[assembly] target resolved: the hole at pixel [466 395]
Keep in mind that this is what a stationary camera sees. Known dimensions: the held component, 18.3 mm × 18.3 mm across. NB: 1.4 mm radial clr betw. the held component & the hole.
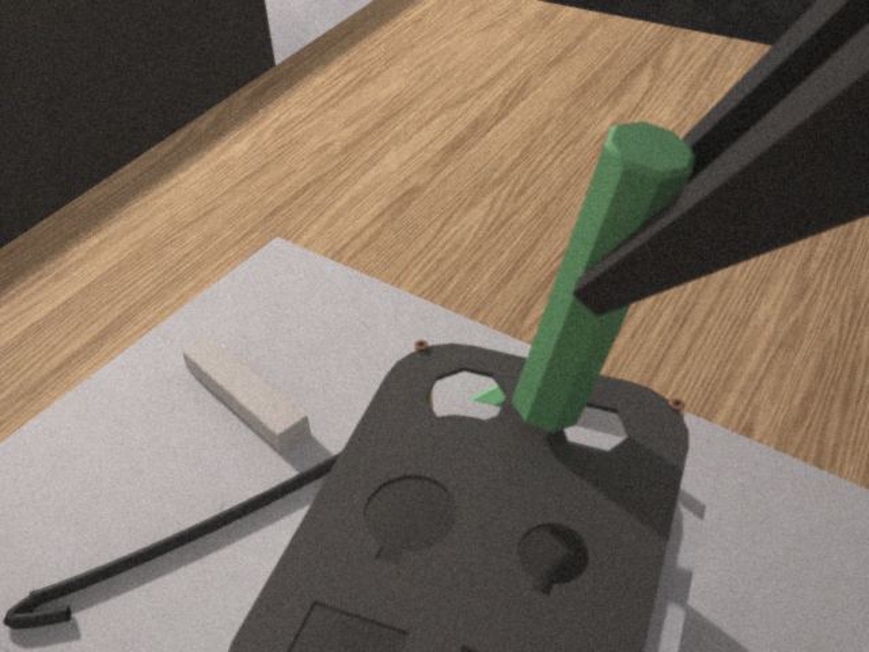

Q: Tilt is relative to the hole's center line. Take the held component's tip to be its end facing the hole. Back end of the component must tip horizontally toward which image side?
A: Left

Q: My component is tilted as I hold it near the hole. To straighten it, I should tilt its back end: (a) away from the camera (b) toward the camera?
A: a

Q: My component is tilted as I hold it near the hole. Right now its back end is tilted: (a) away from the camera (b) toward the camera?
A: b

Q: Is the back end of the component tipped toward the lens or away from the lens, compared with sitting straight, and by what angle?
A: Toward the lens, 4°

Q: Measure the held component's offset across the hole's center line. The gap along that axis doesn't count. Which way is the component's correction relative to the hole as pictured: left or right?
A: Left

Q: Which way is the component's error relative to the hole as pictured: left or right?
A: Right

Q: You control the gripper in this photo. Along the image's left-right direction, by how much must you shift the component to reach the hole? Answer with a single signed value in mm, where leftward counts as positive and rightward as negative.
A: +22.1 mm

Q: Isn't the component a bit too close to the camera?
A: Yes
